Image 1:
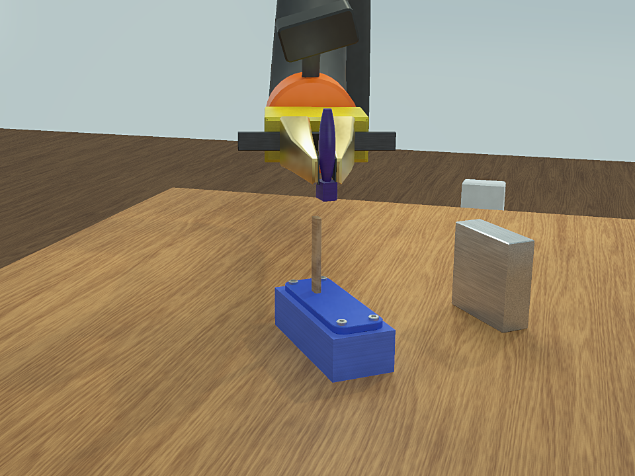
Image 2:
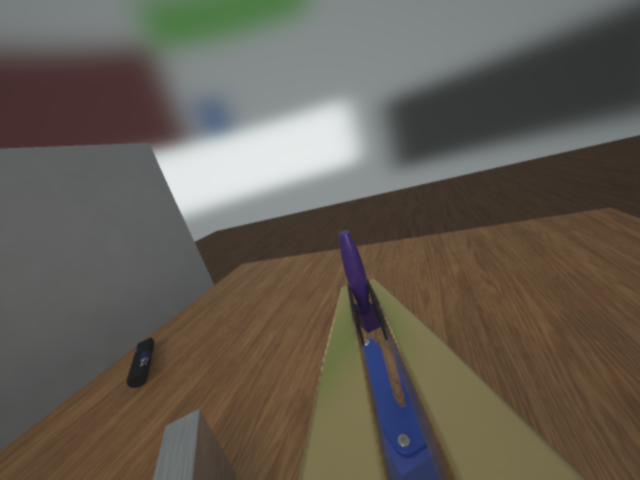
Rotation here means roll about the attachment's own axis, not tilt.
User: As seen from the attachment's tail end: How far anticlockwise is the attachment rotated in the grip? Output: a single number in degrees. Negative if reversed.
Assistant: 19
